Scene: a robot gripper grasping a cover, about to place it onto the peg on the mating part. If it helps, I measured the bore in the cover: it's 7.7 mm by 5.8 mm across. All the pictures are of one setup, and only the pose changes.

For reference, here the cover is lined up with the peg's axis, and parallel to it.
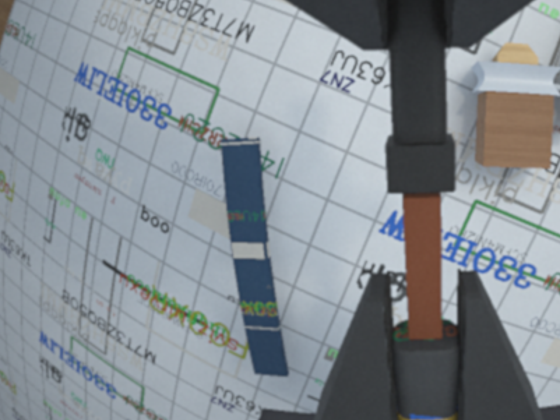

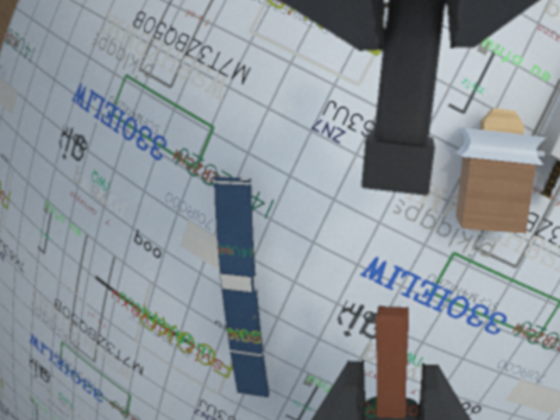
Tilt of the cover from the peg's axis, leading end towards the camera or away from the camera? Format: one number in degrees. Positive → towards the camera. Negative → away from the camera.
0
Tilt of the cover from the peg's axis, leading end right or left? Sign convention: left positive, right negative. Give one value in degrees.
4
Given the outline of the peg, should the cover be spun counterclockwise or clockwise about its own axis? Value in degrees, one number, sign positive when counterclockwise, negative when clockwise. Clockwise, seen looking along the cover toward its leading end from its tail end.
0
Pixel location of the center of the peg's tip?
[393, 311]
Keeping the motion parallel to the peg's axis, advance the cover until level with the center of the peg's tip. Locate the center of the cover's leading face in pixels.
[393, 316]

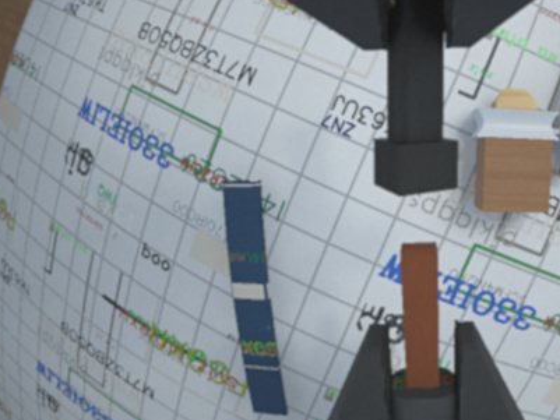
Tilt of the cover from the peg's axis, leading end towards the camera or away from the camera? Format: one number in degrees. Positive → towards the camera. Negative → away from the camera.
0
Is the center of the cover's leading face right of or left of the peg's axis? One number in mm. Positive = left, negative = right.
0
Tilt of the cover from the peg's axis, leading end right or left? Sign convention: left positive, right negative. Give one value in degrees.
2
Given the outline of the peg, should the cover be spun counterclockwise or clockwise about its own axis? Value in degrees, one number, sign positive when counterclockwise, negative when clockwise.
-31
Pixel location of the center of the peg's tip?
[418, 245]
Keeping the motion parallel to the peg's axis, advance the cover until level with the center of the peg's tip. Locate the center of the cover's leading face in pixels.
[417, 249]

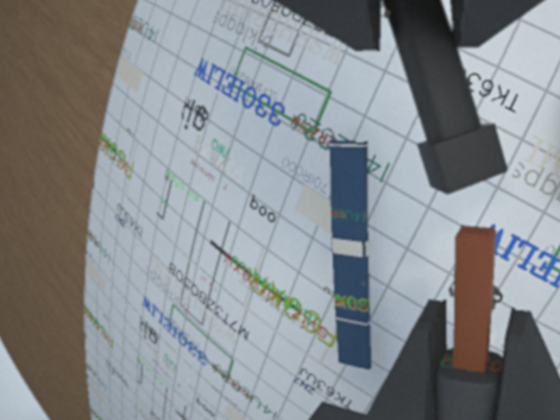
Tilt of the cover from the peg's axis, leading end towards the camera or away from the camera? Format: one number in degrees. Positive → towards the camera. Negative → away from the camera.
4
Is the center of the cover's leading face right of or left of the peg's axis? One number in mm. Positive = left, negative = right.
2
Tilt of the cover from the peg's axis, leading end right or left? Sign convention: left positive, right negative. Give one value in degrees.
-16
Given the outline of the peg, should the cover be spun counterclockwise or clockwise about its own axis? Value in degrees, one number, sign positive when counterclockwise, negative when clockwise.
-34
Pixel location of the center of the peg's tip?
[475, 230]
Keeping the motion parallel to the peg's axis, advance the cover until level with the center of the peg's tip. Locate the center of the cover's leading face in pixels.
[467, 231]

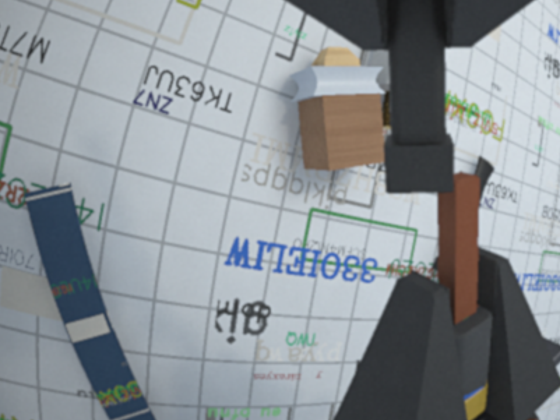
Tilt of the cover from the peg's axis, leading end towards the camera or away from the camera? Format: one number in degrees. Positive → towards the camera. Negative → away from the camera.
0
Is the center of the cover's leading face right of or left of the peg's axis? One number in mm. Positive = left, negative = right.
8
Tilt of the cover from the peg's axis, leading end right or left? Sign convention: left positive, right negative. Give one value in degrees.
1
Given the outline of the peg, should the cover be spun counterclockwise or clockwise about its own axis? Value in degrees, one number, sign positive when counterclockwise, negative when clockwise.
41
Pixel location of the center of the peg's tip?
[458, 176]
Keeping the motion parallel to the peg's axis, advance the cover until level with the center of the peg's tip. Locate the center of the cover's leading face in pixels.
[419, 185]

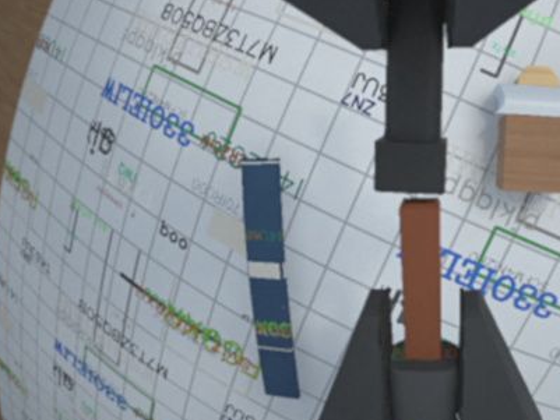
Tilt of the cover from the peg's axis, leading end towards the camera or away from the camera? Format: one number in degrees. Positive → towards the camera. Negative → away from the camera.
1
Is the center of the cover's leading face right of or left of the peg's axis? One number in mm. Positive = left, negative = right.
1
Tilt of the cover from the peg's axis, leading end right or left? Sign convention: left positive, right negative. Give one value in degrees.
3
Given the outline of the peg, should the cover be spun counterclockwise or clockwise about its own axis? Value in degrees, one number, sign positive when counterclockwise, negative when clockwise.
0
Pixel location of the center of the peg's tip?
[419, 200]
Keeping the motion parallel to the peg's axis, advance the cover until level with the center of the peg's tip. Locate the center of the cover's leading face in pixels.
[412, 200]

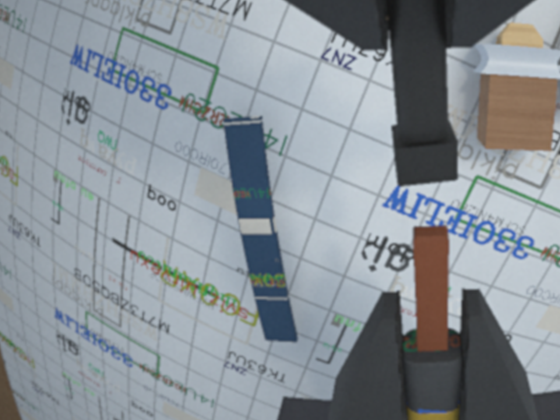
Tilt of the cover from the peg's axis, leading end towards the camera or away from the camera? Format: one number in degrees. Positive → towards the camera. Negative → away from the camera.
-8
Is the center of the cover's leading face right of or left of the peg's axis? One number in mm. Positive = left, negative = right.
1
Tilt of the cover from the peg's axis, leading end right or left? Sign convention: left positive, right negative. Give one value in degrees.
-1
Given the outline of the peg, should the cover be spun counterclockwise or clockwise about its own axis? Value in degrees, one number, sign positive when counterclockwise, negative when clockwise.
-6
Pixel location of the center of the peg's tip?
[430, 230]
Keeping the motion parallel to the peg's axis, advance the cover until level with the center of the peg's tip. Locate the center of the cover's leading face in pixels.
[426, 210]

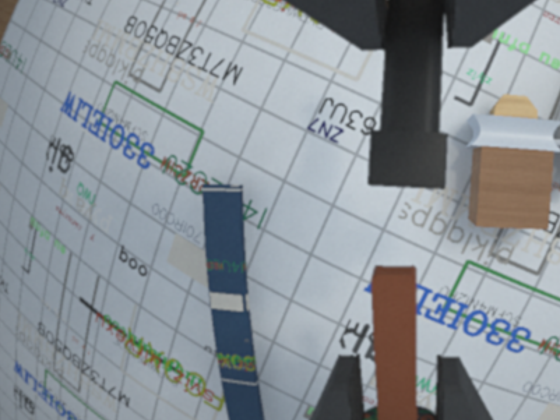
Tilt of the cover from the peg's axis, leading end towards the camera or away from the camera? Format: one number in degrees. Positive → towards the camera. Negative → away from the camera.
11
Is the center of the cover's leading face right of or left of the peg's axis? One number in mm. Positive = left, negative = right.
-2
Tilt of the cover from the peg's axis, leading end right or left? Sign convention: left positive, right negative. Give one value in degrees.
3
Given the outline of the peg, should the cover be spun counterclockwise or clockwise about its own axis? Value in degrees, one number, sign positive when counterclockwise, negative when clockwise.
0
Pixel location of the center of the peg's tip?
[394, 270]
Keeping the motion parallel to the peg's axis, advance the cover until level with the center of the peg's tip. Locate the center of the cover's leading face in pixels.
[407, 257]
